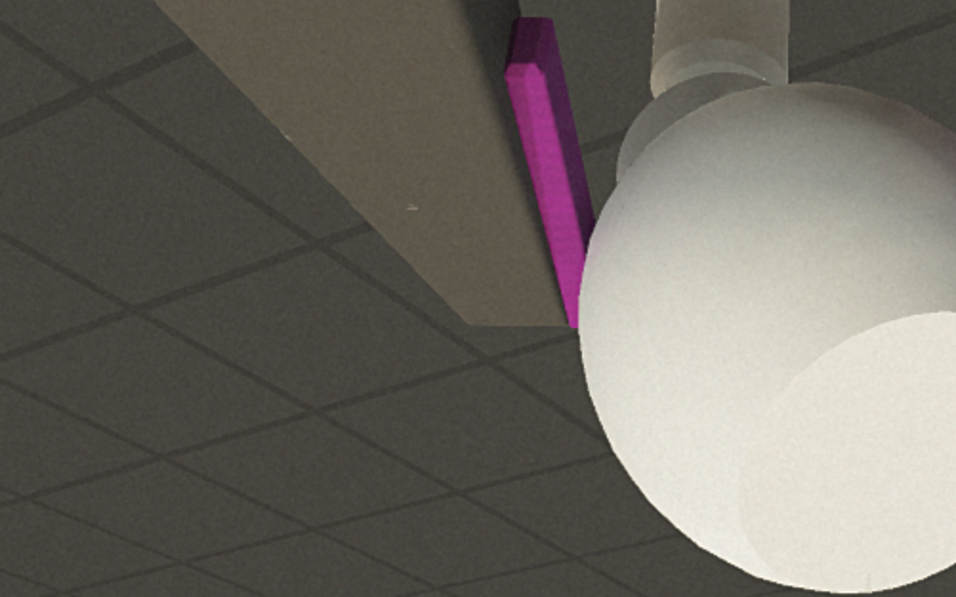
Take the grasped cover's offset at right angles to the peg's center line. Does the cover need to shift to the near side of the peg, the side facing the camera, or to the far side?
far
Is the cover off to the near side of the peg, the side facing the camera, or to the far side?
near
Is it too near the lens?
Yes
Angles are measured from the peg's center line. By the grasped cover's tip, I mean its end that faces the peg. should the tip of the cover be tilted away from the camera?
no
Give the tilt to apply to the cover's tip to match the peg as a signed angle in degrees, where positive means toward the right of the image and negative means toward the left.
+18°
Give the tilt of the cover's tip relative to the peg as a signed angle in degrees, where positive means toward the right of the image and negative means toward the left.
-18°
